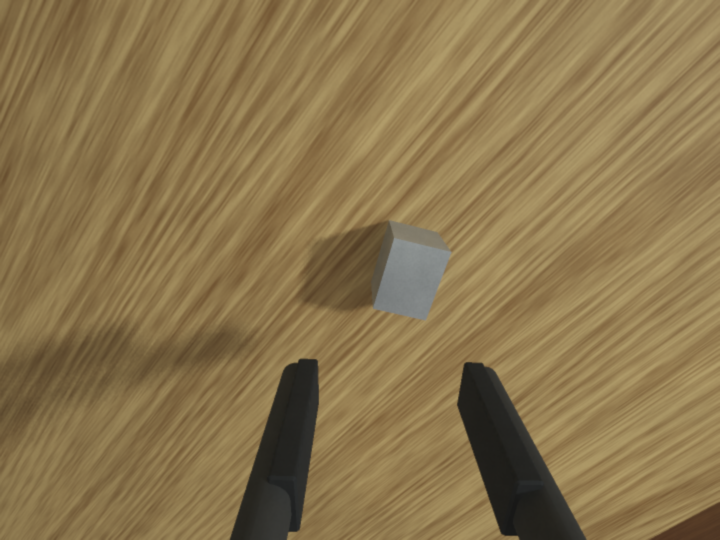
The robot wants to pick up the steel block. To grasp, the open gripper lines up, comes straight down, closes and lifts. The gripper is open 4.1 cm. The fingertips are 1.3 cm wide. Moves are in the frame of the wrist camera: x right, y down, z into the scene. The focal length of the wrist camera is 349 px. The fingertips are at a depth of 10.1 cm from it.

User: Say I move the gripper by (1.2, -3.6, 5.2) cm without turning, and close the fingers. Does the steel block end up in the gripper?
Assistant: Yes
